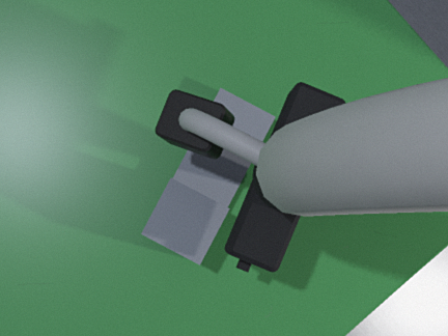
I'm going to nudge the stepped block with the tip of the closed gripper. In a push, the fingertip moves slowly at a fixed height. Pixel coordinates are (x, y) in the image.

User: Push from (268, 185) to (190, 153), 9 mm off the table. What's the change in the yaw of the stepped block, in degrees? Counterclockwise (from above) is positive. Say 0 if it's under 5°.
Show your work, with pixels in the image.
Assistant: In the image, it goes mostly left.
The center of mass is at (197, 197).
The push's line passes above the center of mass.
Pushing left, above the center of mass, turns it counterclockwise.
Answer: 41
